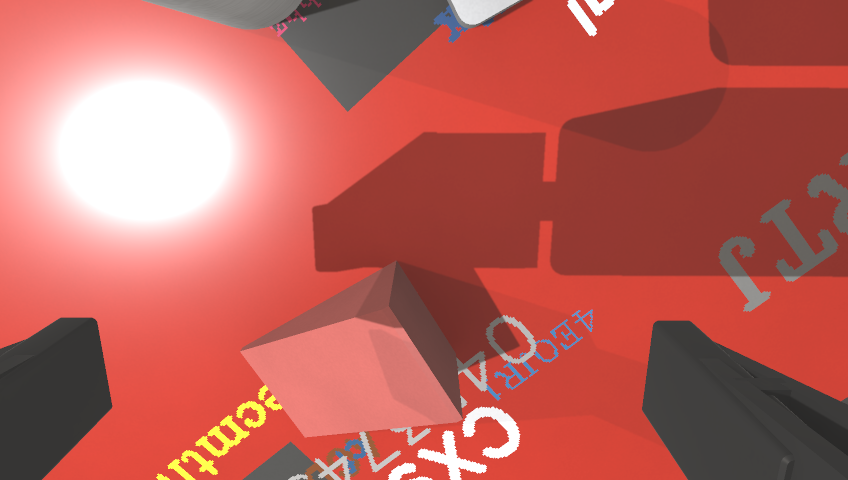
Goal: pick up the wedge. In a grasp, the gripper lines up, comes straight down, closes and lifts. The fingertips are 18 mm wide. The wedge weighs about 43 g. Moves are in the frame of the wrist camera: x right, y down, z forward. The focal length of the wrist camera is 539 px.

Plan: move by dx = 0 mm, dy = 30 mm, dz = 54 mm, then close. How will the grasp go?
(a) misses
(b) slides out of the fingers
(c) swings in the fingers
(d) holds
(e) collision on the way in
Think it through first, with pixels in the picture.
Open fingertips: (214, 421) and (573, 423)
Their height above the table: 23 mm
Way in: clear.
The fingers overlap it by 12 mm from their tips.
They meet a corner or a slope.
That's too steep for friction to hold.
Answer: b
